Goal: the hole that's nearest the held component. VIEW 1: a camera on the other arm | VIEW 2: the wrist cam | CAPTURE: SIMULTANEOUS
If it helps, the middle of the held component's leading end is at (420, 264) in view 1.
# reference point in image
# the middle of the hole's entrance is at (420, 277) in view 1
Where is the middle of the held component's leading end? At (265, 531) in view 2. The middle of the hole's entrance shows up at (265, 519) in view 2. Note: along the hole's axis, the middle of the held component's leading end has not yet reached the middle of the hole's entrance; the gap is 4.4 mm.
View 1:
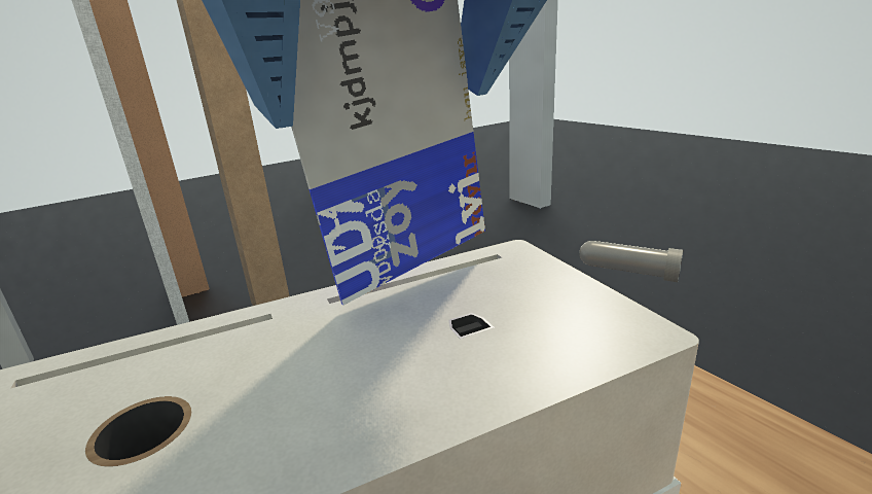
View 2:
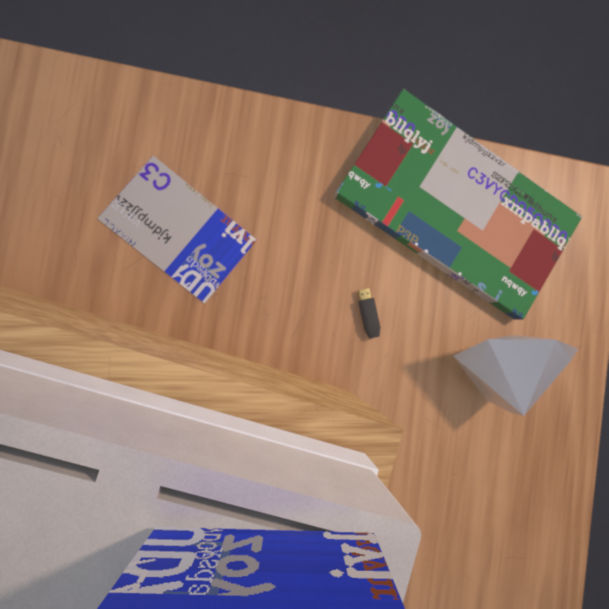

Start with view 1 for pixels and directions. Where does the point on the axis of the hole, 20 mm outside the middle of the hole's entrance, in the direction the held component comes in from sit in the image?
(414, 214)
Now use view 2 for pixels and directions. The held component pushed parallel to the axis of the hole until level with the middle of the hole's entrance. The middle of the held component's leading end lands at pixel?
(265, 522)
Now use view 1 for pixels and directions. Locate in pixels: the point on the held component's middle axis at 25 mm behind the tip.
(405, 184)
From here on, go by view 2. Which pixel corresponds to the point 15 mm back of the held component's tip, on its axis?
(261, 563)
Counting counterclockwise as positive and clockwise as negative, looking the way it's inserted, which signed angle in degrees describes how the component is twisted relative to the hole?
15°
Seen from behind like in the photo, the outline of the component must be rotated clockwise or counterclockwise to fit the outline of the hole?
clockwise
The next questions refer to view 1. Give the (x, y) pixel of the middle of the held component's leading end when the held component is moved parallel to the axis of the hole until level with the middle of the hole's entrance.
(421, 277)
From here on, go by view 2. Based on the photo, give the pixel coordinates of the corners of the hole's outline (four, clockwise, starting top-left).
(160, 485), (368, 540), (365, 552), (156, 498)
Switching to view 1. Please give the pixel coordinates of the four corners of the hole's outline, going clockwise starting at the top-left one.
(326, 298), (497, 254), (502, 257), (329, 303)
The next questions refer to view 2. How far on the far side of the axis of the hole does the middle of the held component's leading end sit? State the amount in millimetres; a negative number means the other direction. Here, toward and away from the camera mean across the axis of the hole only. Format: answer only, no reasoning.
0.8
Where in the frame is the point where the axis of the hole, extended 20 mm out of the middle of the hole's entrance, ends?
(267, 563)
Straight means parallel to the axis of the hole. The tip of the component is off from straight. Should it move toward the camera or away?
toward
